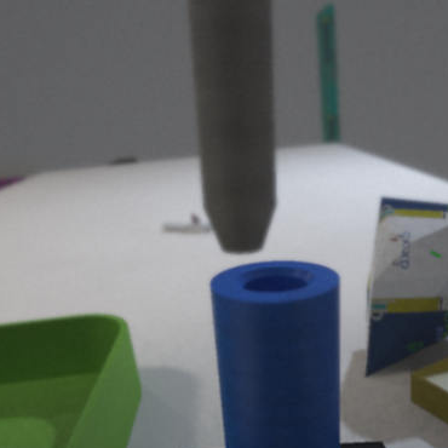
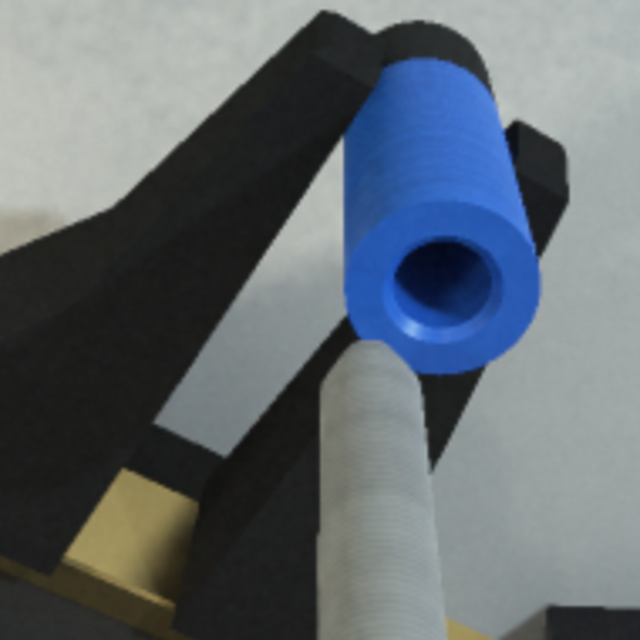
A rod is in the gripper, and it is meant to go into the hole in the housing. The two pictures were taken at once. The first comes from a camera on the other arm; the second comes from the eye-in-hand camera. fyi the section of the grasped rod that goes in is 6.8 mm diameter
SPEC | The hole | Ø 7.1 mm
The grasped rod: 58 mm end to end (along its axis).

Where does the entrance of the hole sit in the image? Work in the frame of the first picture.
(275, 278)
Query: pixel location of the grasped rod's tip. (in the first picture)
(242, 248)
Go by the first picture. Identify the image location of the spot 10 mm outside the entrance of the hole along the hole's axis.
(270, 184)
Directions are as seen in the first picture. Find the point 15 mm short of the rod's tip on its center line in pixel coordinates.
(233, 75)
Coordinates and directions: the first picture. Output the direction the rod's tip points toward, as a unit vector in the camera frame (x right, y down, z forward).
[0.02, 0.93, 0.38]
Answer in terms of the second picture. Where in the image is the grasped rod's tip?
(369, 363)
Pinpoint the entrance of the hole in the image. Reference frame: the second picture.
(442, 290)
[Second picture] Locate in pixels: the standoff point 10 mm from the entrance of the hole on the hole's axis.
(452, 363)
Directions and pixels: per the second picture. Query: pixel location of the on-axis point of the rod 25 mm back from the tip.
(381, 612)
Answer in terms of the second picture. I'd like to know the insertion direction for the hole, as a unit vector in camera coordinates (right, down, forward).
[-0.04, -0.48, 0.87]
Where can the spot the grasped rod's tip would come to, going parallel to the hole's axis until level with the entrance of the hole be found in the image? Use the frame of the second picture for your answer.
(368, 328)
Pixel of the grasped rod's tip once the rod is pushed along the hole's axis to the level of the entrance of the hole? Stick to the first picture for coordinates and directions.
(245, 297)
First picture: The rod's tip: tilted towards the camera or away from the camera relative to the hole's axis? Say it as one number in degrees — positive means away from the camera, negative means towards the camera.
1
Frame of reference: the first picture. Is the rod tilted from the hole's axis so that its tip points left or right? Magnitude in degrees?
left, 1°
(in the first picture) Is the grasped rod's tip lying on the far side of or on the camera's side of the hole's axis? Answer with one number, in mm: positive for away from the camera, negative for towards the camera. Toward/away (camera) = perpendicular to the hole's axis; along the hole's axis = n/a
-5
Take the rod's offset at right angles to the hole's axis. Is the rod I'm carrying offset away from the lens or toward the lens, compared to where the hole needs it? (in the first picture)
It's offset toward the lens.
